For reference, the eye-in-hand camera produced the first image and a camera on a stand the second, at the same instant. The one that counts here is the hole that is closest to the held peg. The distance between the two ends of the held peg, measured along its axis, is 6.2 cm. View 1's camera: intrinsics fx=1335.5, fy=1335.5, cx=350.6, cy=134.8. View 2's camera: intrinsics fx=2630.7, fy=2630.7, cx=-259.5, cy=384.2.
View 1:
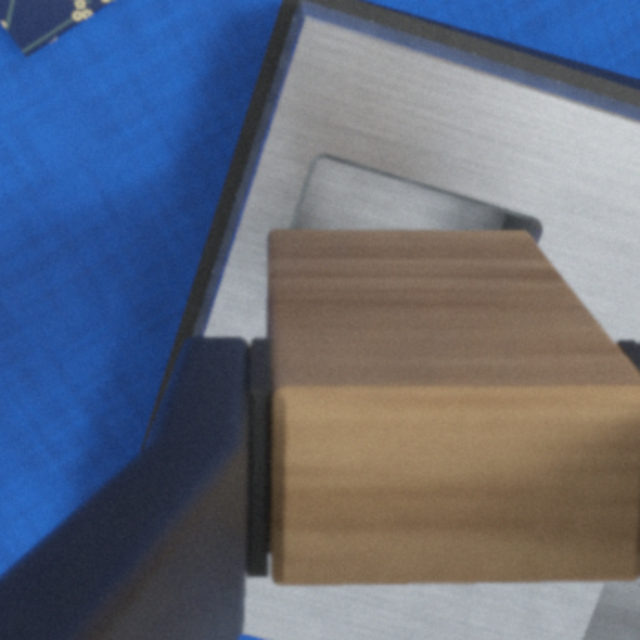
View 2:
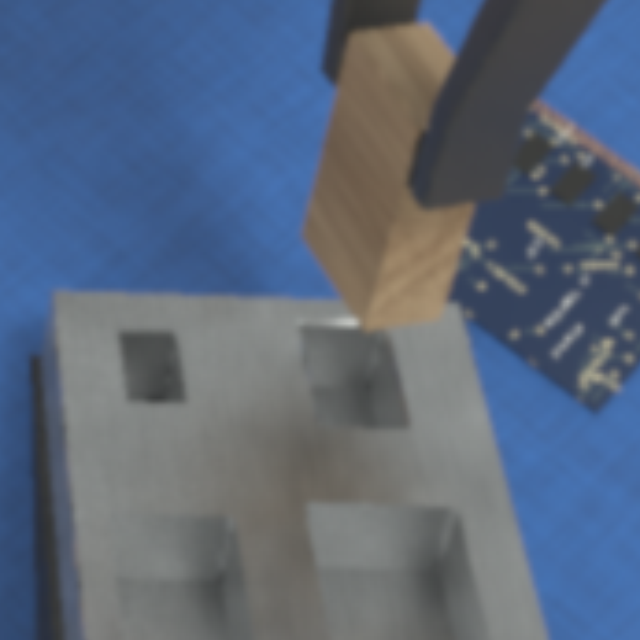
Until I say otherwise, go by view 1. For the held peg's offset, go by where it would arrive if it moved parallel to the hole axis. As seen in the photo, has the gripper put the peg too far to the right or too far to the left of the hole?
It has put it too far to the left.

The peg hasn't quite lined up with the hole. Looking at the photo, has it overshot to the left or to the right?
It has overshot to the left.

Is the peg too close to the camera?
Yes.

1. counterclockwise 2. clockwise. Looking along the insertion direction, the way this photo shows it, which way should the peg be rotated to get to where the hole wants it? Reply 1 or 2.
2
